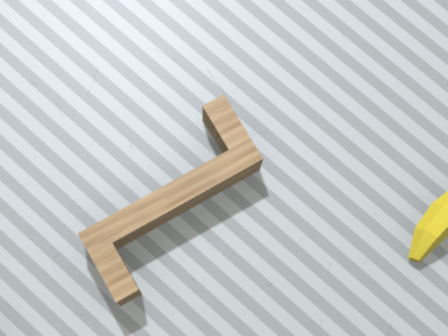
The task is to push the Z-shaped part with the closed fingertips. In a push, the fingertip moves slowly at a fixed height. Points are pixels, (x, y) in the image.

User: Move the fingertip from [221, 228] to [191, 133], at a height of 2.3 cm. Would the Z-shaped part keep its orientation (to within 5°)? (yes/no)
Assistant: no
